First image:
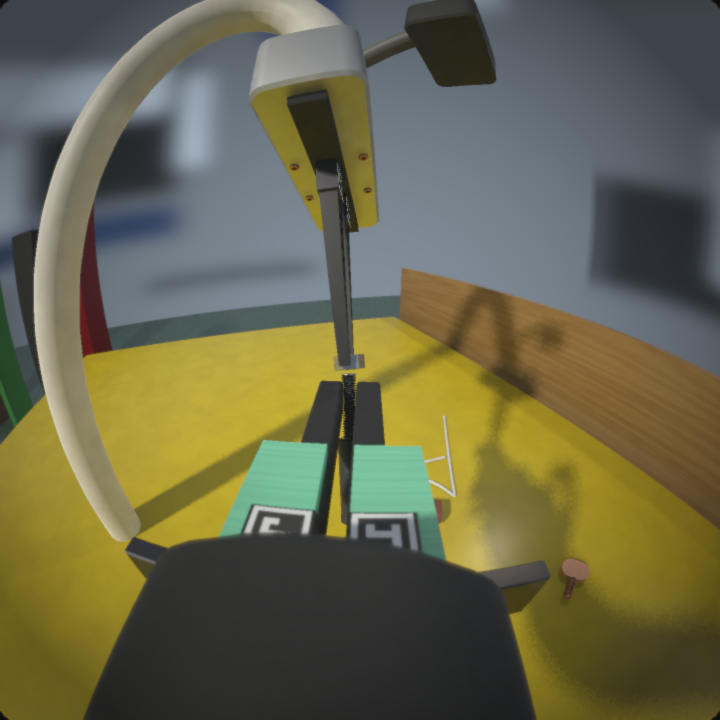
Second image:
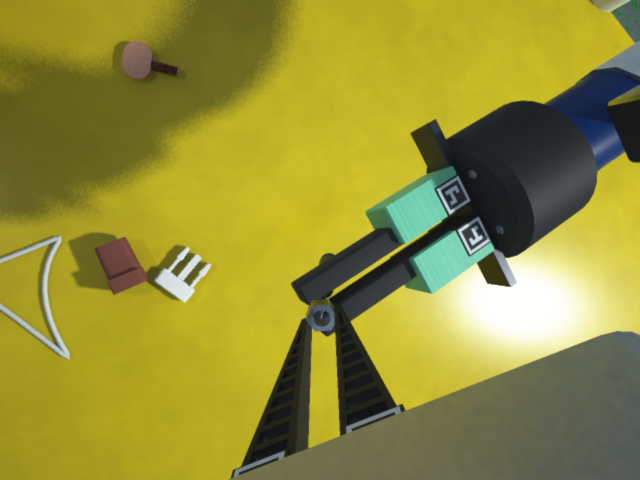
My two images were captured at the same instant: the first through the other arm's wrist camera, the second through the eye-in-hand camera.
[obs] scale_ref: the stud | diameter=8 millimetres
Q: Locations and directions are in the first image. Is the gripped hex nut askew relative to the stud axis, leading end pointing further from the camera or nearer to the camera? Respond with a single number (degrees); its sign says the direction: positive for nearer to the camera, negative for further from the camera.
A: -6
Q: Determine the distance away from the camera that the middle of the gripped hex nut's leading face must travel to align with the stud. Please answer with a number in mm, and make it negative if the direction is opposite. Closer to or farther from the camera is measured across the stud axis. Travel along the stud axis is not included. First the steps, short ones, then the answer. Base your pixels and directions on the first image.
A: The first image: leading end at (349, 369), stud at (348, 374)
The second image: leading end at (321, 311), stud at (313, 316)
Let g be the gap along the axis, d the offset away from the first image's camera, and s the offset to the right in the first image
s ≈ 0.8 mm
In the first image it looks 2.2 mm out along the axis: 1.0 g - 0.09 d = 2.2
In the second image it looks -3.0 mm out along the axis: 0.49 g + 0.65 d - 0.59 s = -3.0
Solving: g = 1.7 mm, d = -5.2 mm
Answer: +5.2
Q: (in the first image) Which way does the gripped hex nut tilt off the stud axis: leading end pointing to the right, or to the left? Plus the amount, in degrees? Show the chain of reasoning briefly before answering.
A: Leading end at (349, 369)
10 mm back along its center line: (348, 348)
If it were straight, that would be at (349, 348)
The difference has a component of 1.0 px to the left
At about 2.09 px/mm, that's 1.0 / 2.09 = 0.5 mm
Its tail end leans asin(0.5 / 10) = 3° that way, so its leading end points to the right
Answer: 3 degrees right
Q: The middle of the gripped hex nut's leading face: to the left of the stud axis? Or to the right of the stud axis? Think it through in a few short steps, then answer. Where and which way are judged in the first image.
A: Leading end at (349, 369), stud at (348, 374)
Gap along the axis ≈ 1.7 mm
Pushed straight on, it lands at (350, 373)
Its miss has a component of 1.6 px to the right
Scale that way ≈ 2.06 px/mm
Offset = 1.6 / 2.06 = 0.8 mm
Answer: right
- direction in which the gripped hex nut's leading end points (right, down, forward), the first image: [0.08, 1.00, -0.02]
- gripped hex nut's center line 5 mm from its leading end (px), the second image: (321, 316)
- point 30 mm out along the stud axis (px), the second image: (303, 351)
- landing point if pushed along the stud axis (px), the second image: (322, 310)
